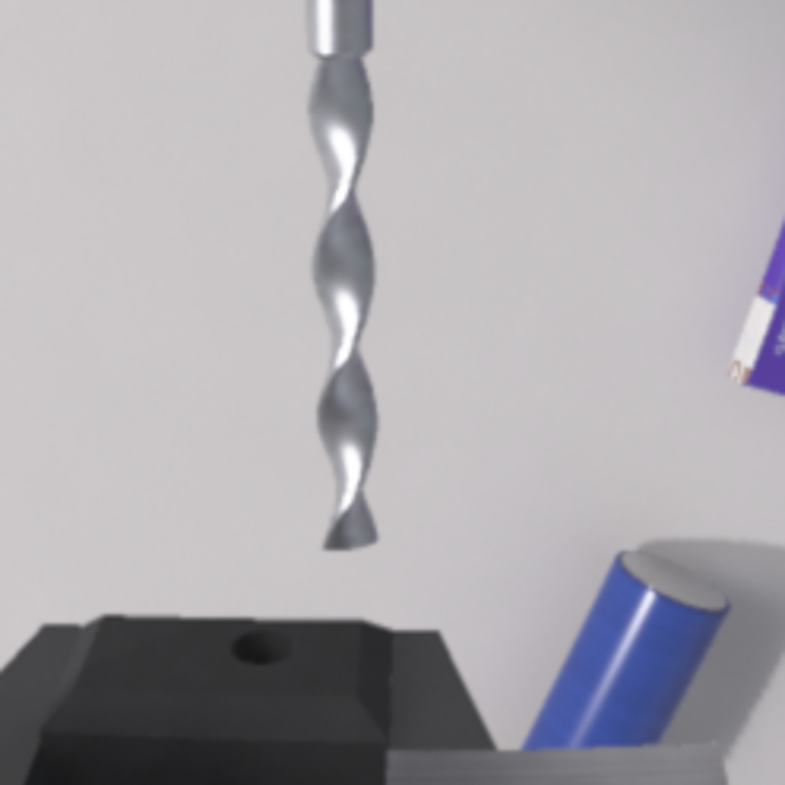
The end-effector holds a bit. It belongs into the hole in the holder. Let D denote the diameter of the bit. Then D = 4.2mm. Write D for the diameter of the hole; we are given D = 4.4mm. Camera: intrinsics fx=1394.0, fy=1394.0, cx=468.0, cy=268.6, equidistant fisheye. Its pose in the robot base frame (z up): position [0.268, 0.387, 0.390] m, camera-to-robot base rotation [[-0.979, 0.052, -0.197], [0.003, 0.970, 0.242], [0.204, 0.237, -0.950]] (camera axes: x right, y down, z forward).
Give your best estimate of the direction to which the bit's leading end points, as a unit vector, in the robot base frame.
[0.00, 1.00, -0.04]
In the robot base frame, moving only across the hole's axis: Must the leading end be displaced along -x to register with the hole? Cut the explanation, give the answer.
No
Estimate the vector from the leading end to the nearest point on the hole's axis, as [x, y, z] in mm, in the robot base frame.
[6.8, 0.2, 5.7]
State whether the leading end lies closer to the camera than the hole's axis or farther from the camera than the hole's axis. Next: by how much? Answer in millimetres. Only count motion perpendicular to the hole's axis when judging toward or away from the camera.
Farther, 6 mm
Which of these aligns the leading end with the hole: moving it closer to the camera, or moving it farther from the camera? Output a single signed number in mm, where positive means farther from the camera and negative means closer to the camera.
-6
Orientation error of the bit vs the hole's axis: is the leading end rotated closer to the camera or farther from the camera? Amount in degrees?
0 degrees
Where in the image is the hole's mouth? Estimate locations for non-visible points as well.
[263, 647]
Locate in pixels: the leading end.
[350, 543]
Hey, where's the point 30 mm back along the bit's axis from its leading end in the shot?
[340, 119]
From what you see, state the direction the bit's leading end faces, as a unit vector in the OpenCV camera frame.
[0.00, 0.96, 0.28]
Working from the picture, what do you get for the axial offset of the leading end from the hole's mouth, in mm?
4 mm
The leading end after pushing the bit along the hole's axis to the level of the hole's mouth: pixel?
[352, 598]
